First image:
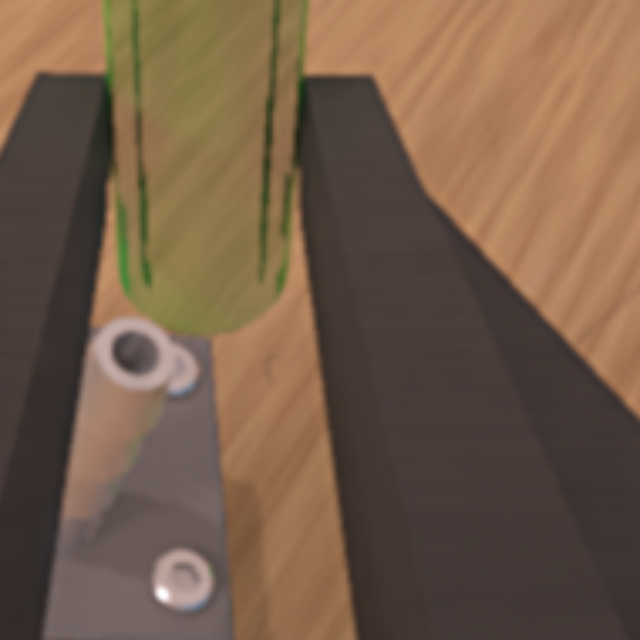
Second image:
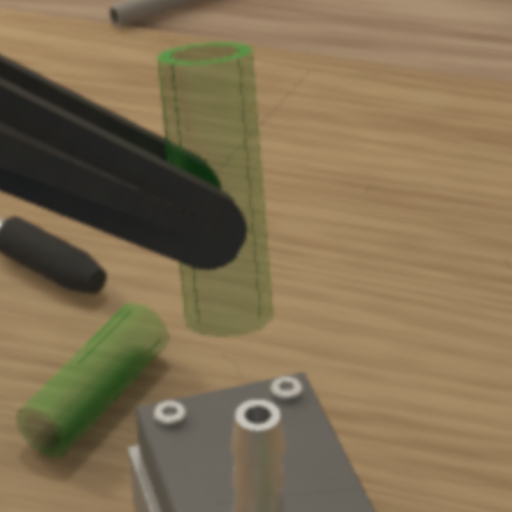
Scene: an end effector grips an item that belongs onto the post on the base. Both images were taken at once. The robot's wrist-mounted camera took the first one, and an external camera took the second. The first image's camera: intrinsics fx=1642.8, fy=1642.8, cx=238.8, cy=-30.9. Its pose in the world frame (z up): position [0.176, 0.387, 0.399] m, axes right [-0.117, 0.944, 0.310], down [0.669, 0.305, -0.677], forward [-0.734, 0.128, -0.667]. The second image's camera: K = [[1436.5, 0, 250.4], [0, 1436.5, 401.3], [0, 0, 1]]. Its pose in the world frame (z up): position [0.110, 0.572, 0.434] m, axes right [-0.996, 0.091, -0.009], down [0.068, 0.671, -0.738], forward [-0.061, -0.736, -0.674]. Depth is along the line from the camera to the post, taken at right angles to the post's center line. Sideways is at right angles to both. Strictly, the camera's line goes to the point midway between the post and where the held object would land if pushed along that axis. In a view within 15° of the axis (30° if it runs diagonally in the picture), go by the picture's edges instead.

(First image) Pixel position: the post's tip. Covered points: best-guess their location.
(135, 353)
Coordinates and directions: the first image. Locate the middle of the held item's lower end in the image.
(203, 263)
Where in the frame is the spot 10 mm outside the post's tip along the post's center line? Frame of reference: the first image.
(168, 289)
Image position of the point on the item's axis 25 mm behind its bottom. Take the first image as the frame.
(205, 41)
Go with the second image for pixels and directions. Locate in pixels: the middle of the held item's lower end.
(229, 320)
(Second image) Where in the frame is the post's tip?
(257, 414)
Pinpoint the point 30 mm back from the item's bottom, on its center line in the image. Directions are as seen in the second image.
(211, 121)
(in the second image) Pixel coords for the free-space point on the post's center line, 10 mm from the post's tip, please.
(257, 367)
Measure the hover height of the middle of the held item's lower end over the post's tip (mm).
20.0 mm
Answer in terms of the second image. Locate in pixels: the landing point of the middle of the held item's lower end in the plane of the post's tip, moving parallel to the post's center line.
(232, 418)
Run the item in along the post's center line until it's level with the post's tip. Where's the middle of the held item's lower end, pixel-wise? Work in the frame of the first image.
(133, 395)
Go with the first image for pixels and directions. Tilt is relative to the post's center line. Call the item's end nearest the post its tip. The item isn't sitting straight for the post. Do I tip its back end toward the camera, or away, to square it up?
Away
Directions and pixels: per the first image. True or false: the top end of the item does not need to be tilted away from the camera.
False
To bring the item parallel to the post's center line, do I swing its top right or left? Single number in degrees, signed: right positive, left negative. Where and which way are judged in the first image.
15
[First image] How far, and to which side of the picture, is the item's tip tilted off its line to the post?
15° to the right
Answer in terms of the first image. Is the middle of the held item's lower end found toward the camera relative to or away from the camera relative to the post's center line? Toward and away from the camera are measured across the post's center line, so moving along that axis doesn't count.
Toward
